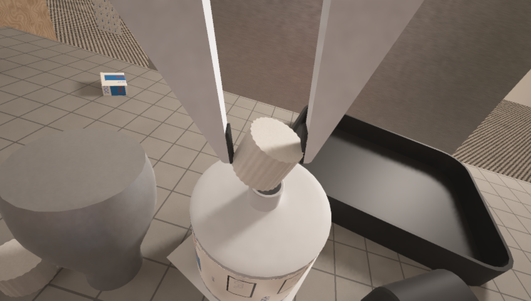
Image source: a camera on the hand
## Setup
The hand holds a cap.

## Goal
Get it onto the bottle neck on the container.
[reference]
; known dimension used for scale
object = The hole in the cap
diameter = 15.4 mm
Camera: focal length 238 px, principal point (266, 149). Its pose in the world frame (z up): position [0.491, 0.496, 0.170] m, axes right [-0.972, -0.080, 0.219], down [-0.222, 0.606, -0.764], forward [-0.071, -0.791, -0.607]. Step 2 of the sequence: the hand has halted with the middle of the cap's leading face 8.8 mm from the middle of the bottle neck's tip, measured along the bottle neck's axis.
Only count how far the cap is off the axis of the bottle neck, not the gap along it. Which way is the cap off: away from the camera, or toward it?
toward

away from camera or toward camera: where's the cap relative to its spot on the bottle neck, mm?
toward camera, 0.9 mm

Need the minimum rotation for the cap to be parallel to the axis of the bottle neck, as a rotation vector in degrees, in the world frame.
[-2, 18, -2]

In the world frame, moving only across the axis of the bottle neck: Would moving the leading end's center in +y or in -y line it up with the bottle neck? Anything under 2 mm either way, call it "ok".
ok

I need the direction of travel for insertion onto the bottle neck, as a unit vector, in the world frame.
[-0.07, -0.11, -0.99]

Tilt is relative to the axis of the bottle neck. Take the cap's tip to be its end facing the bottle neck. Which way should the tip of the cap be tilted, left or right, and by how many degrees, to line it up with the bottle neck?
Right, 18 degrees

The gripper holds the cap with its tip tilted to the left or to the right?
The tip is tilted to the left.
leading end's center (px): (257, 167)
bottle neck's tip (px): (267, 182)
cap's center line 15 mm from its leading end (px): (276, 141)
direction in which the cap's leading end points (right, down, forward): [-0.45, 0.63, 0.63]
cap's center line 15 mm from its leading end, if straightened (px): (262, 138)
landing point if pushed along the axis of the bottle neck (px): (254, 182)
